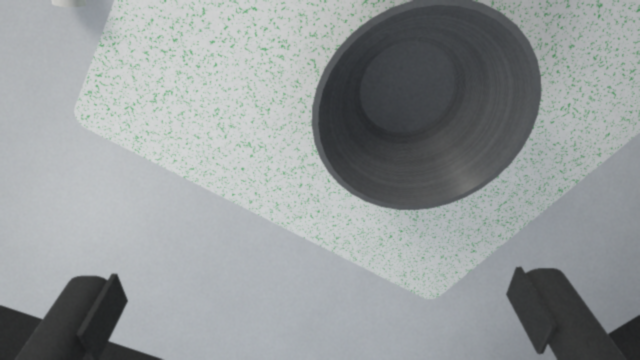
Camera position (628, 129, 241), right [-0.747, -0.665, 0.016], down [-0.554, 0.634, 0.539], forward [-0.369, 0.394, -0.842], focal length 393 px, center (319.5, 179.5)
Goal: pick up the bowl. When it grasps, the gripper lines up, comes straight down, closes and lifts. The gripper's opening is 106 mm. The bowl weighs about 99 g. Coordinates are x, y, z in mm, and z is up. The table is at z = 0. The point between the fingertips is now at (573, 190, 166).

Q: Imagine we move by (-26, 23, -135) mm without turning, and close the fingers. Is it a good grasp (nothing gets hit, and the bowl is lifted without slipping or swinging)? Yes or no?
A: No

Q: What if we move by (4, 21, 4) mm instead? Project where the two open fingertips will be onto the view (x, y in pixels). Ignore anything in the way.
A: (67, 331) and (443, 325)
